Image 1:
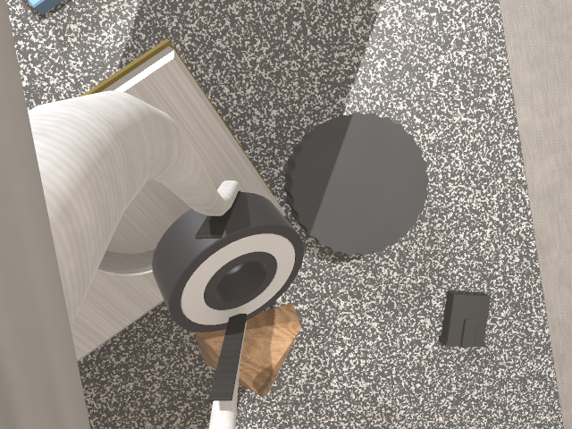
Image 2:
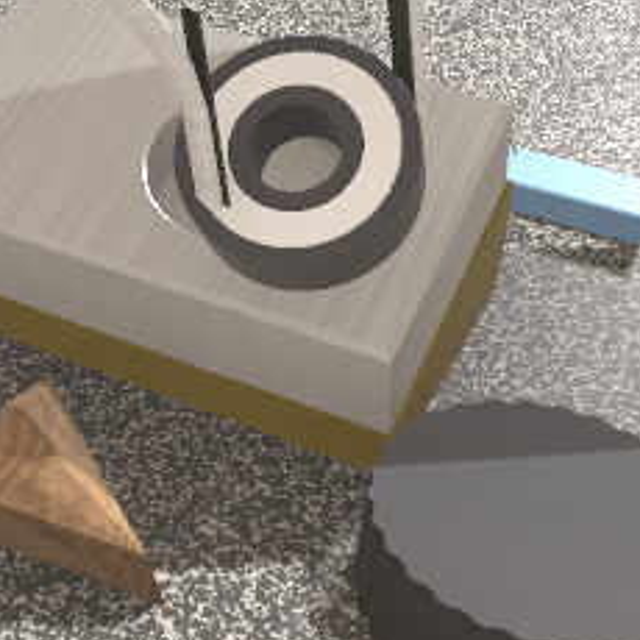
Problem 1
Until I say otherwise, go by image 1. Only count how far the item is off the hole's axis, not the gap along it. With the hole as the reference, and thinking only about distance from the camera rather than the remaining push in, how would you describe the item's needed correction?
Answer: Closer to the camera
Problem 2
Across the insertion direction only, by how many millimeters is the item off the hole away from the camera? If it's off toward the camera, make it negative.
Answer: +5.2 mm
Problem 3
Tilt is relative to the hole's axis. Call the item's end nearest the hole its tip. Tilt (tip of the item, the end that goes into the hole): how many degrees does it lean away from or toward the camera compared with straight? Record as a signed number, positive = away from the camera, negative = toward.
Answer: -17°
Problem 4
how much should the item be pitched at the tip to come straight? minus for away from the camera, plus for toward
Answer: -17°
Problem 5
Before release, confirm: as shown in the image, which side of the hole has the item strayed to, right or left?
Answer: Right
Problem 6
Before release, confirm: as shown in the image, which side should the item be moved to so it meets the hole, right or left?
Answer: Left
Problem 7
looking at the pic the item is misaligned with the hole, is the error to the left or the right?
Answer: to the right
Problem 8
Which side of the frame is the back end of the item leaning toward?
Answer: Right
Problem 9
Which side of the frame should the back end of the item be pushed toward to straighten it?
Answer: Left
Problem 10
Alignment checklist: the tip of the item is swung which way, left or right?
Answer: left
